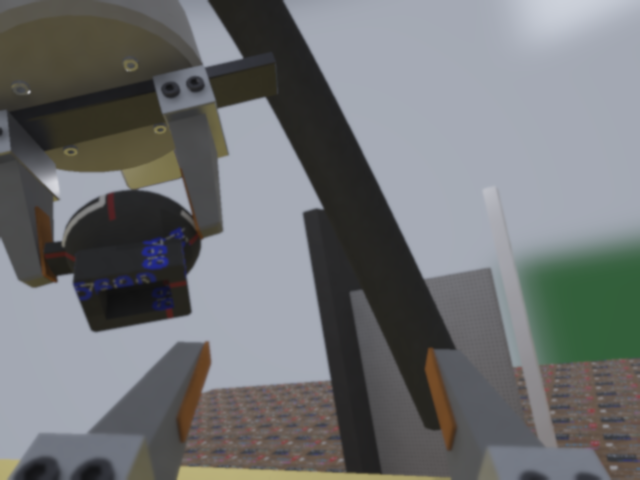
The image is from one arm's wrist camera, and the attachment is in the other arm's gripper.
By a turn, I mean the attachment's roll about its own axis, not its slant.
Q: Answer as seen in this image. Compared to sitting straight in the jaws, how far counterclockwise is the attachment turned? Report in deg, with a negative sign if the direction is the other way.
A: -11.2
